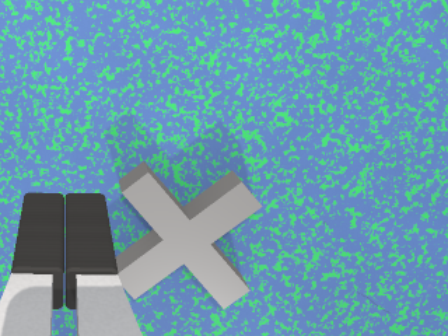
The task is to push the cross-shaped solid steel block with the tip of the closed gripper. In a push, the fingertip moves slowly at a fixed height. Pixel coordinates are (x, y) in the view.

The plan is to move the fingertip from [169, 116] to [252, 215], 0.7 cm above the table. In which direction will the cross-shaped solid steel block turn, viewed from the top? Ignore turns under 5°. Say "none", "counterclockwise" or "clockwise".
clockwise
